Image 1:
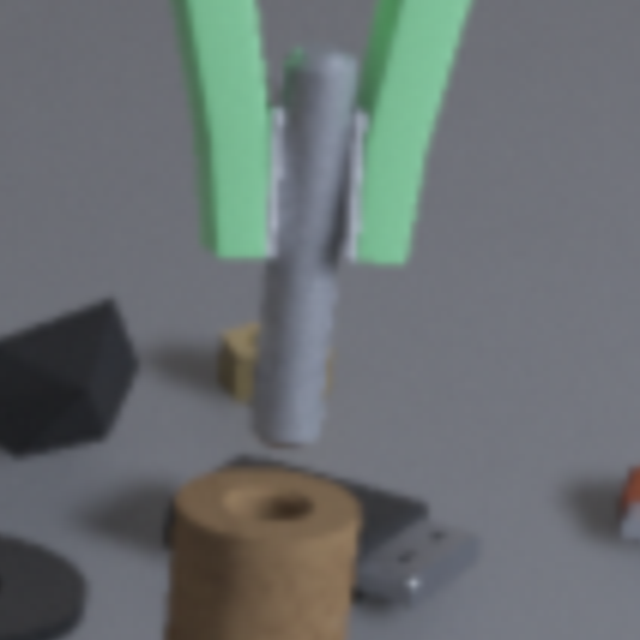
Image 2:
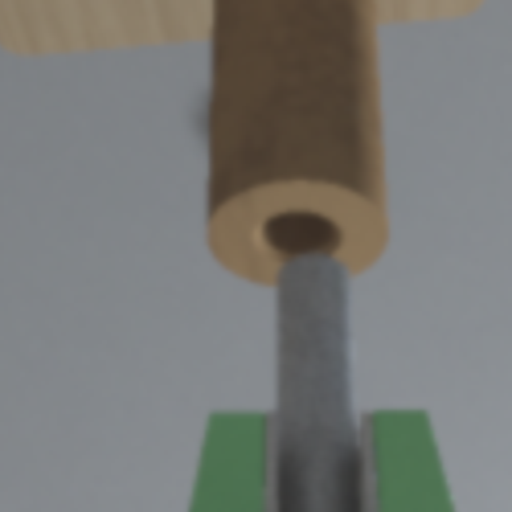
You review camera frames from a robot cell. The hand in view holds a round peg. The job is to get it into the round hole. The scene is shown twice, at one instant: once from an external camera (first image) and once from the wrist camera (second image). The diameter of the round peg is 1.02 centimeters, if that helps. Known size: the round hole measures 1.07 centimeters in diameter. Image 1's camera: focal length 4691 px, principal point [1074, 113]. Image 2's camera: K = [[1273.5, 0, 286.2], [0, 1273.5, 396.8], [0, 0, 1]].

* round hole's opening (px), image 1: [268, 503]
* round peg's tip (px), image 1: [283, 440]
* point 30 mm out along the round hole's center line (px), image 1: [287, 312]
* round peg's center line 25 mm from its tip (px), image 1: [299, 281]
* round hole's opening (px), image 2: [297, 238]
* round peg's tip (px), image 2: [313, 266]
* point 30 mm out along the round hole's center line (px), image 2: [300, 423]
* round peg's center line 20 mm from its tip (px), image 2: [315, 393]
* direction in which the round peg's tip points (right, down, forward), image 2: [-0.01, -0.88, 0.48]
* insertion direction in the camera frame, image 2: [-0.01, -0.88, 0.48]
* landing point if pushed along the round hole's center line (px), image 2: [312, 219]
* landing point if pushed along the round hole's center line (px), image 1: [278, 491]

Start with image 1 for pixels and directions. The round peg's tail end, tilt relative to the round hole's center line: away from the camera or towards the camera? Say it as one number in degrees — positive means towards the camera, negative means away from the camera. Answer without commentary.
0

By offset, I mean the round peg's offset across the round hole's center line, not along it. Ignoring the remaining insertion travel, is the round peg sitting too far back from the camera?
Yes.

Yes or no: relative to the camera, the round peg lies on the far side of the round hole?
Yes

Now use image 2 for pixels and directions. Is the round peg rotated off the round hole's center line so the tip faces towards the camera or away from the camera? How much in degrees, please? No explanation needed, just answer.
0°
